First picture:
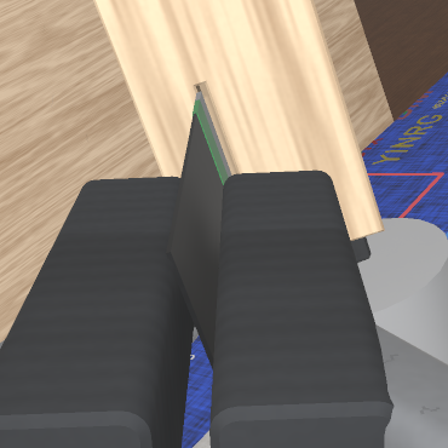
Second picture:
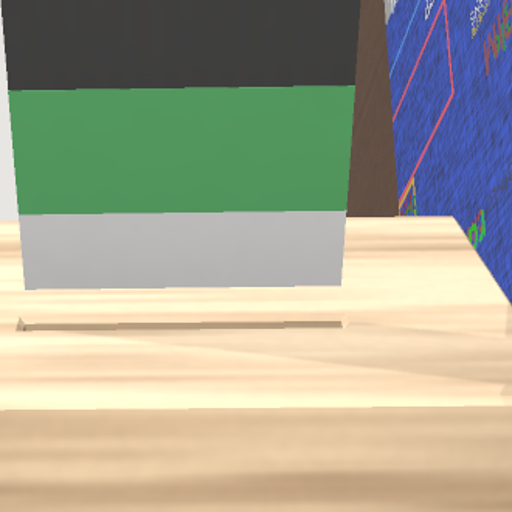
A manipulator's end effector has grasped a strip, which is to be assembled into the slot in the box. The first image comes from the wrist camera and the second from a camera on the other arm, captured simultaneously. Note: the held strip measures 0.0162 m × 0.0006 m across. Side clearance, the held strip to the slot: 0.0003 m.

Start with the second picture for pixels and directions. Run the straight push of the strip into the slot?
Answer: Yes. It's lined up and straight, so push it straight in.

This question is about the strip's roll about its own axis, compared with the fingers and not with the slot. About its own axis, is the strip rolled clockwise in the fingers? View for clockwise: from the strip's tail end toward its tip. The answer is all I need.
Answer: no
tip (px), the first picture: [220, 152]
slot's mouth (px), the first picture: [222, 146]
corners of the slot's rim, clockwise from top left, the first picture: [195, 86], [204, 83], [248, 203], [239, 206]
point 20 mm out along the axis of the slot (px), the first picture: [219, 203]
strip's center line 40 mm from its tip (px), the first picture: [210, 302]
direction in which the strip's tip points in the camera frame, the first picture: [0.00, -0.32, 0.95]
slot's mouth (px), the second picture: [182, 322]
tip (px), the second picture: [182, 285]
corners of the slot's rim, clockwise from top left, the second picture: [24, 318], [341, 315], [344, 325], [21, 328]
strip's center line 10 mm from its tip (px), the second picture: [181, 87]
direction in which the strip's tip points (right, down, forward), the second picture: [0.02, 0.86, 0.51]
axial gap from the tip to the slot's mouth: 2.1 mm
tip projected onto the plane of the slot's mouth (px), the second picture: [182, 323]
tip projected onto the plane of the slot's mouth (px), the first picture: [221, 146]
